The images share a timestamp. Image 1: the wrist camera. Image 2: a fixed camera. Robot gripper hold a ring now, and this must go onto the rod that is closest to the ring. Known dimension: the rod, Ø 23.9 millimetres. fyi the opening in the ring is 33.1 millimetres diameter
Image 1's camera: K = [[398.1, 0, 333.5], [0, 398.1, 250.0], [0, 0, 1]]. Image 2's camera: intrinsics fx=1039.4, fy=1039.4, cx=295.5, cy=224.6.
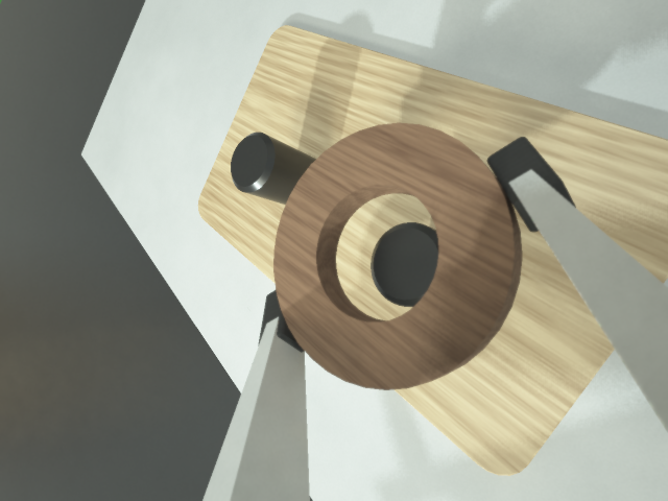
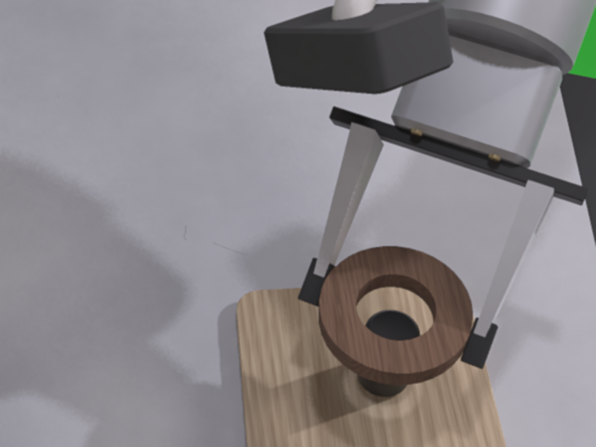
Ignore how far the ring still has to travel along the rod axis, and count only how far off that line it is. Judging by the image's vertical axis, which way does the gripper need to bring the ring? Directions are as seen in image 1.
Down
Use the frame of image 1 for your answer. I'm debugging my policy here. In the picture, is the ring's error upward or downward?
Upward
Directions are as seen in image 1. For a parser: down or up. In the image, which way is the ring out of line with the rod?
up
